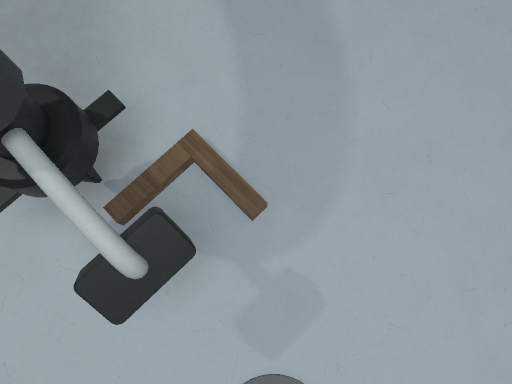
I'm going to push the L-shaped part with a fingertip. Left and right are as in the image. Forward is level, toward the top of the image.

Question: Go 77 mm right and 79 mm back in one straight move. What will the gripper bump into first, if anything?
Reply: The L-shaped part
